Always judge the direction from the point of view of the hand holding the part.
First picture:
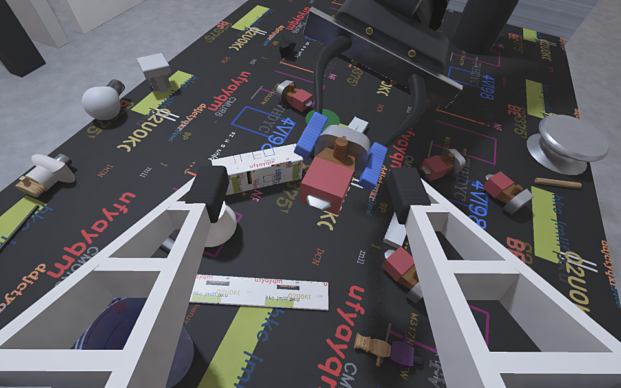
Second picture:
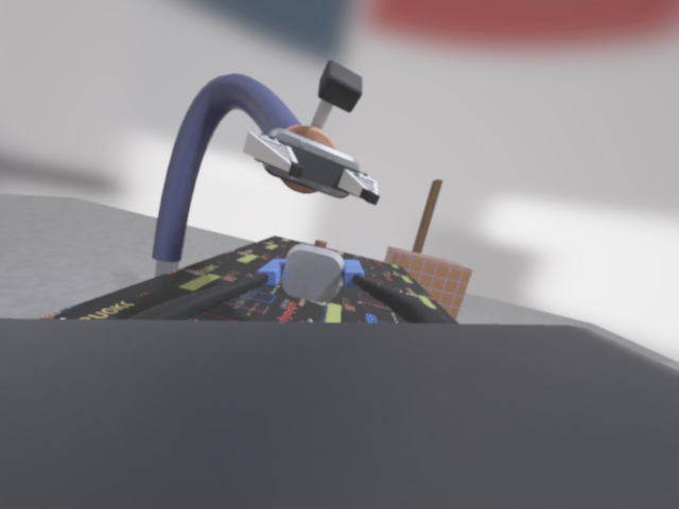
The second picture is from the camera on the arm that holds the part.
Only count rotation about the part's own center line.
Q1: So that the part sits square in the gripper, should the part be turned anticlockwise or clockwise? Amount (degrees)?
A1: Anticlockwise, 13°
